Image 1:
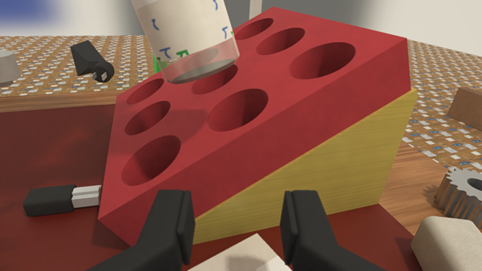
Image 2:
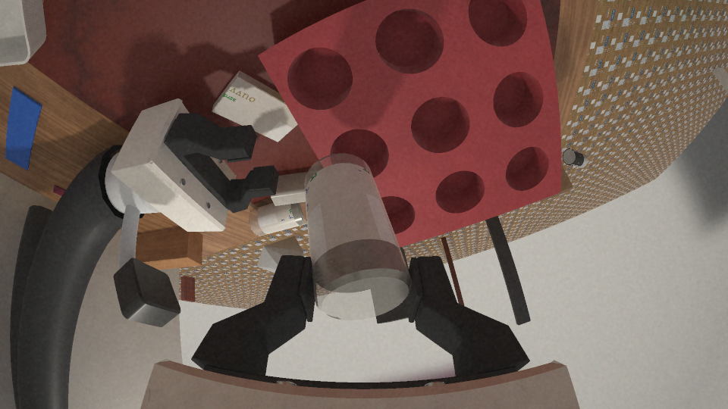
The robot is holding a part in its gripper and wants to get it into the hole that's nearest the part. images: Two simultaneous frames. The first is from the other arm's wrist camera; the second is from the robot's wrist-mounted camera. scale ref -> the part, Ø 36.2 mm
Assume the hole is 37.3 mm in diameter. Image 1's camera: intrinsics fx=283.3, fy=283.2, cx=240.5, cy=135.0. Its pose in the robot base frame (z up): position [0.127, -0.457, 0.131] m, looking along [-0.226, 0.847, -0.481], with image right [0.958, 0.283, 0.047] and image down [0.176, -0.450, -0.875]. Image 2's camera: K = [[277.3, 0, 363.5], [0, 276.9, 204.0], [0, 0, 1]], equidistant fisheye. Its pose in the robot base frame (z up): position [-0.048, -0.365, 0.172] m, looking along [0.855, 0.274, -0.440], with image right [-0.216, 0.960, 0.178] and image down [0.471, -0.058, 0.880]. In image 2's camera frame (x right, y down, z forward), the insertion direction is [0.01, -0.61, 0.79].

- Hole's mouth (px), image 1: [236, 108]
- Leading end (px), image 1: [203, 70]
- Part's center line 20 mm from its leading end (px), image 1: [187, 26]
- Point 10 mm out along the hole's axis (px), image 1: [228, 94]
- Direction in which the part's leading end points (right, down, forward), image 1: [0.30, 0.86, 0.41]
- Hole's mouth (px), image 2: [359, 156]
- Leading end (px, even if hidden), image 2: [338, 180]
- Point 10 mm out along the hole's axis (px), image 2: [358, 163]
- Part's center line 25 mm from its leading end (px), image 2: [345, 212]
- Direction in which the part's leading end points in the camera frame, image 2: [-0.20, -0.67, 0.72]
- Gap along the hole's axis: 31.0 mm
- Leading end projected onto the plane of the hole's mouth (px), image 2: [342, 153]
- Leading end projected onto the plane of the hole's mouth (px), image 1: [232, 120]
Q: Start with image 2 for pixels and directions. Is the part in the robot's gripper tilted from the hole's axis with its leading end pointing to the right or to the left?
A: Left
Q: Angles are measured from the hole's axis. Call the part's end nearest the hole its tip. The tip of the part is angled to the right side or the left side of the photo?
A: It is angled to the left side.
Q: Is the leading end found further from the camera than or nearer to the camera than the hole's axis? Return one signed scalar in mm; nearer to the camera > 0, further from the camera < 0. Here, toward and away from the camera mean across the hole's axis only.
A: 0.5
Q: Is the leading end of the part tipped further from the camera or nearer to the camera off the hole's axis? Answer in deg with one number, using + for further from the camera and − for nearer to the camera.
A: -4
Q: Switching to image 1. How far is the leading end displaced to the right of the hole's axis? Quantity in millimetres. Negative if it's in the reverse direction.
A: -5.4
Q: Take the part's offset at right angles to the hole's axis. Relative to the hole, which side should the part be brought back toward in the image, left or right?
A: Right
